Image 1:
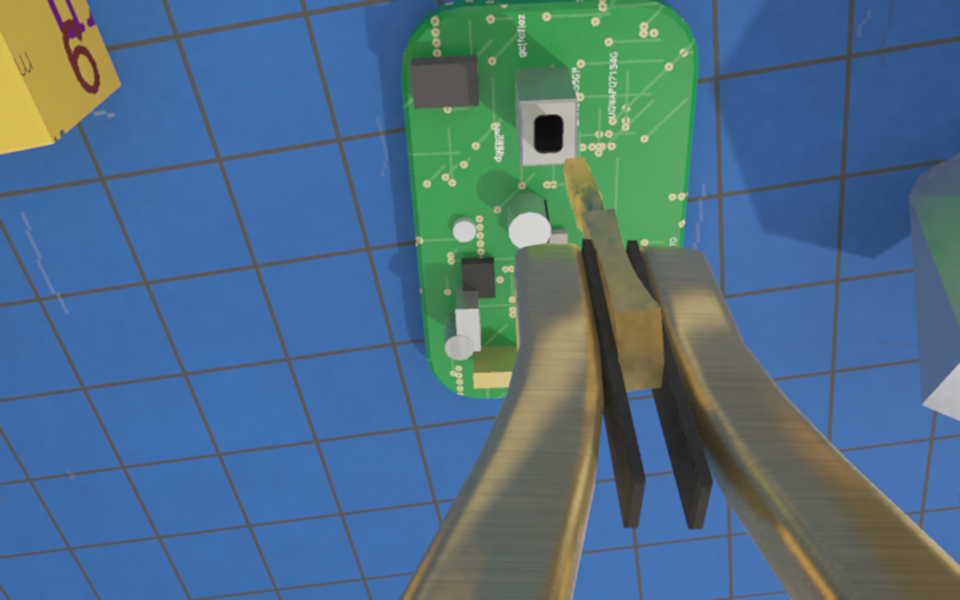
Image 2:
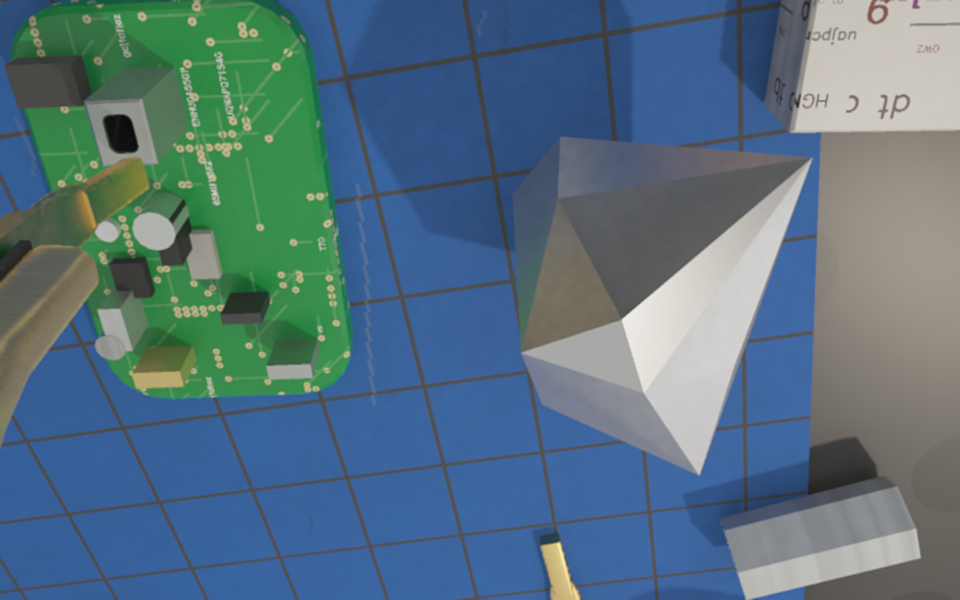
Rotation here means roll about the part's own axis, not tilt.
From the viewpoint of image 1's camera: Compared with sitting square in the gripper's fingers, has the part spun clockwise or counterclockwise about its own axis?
Counterclockwise
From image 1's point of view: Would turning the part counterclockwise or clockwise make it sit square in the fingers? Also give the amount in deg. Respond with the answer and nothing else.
Clockwise, 9 degrees
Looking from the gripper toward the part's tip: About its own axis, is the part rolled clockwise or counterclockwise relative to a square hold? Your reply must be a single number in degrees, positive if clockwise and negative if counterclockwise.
-9
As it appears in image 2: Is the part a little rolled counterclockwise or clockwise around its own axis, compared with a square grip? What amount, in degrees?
Counterclockwise, 9 degrees
